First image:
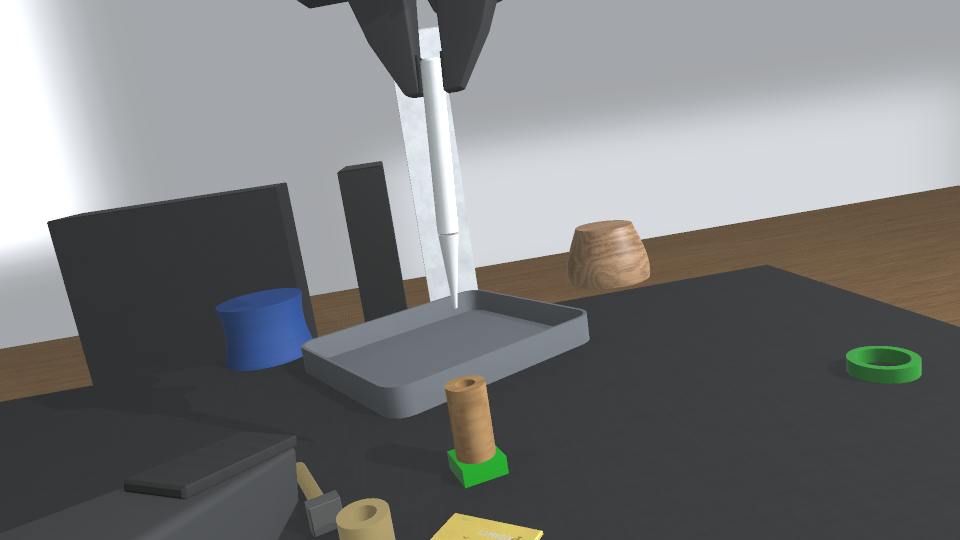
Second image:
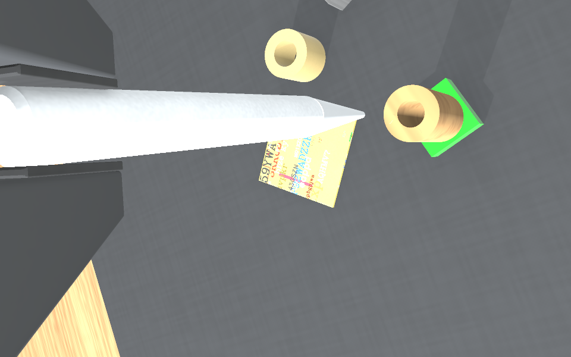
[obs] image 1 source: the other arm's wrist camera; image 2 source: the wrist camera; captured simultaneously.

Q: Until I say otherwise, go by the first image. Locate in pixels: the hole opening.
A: [464, 383]
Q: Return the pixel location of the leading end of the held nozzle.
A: [455, 307]
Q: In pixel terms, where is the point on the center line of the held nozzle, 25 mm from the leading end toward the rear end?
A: [450, 256]
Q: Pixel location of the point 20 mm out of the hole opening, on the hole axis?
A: [458, 344]
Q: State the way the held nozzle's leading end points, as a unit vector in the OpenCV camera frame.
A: [0.09, 0.97, 0.22]
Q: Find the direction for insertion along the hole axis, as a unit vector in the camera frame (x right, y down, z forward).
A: [0.14, 0.97, 0.21]
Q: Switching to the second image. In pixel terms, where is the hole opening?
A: [410, 113]
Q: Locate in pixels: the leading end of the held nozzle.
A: [362, 114]
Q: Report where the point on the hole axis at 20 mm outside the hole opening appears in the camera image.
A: [392, 110]
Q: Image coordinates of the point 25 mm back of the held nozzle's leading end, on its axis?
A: [325, 116]
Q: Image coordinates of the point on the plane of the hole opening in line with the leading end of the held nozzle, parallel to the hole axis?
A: [403, 119]
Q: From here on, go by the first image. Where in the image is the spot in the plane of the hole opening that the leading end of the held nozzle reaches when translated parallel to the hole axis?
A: [467, 385]
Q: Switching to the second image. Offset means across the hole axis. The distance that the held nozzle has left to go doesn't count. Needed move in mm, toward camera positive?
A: 2.2 mm
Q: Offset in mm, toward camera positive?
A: -2.2 mm
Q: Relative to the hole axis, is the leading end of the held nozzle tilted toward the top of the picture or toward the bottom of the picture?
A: up
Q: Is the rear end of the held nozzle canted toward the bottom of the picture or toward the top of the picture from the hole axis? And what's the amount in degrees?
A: down, 3°
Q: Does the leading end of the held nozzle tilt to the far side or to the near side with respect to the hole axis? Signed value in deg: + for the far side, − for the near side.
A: +1
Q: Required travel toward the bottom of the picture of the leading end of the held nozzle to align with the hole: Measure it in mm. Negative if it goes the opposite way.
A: -2.4
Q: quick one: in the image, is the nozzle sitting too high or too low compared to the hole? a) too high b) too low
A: b
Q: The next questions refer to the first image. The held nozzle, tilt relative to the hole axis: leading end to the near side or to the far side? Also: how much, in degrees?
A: far side, 1°
